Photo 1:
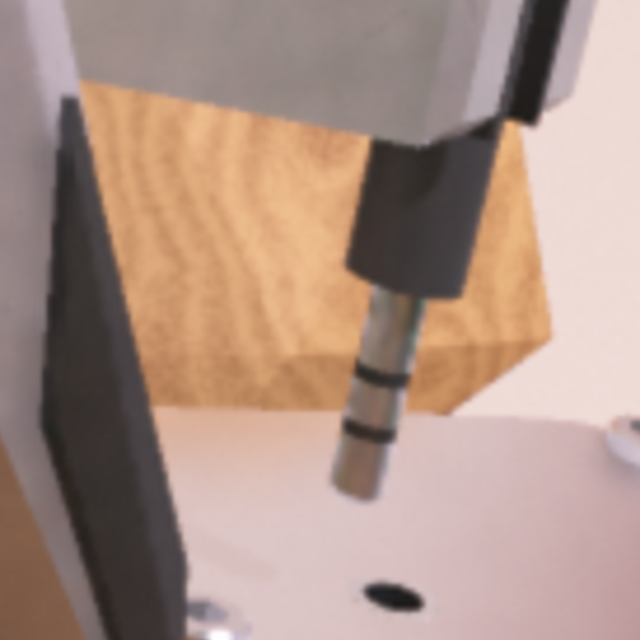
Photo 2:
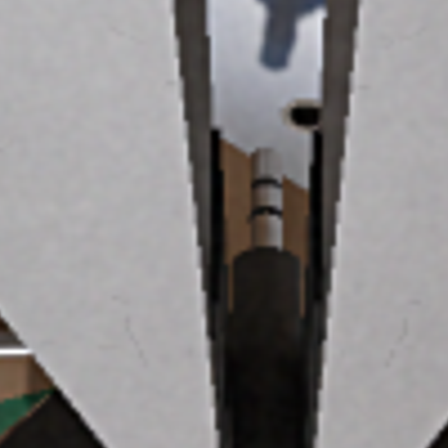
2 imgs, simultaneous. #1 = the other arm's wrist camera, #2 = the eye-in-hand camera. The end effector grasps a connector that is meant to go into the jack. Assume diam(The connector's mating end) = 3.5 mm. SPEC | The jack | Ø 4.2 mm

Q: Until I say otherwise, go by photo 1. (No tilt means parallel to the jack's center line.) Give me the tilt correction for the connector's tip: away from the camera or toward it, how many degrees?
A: Away from the camera, 5°
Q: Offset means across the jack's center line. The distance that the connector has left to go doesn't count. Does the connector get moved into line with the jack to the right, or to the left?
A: right
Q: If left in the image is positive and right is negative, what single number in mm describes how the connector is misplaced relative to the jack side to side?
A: +4 mm
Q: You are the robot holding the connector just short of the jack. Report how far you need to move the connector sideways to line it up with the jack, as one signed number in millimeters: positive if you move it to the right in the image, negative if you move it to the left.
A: +4 mm
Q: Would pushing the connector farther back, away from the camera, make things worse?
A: No
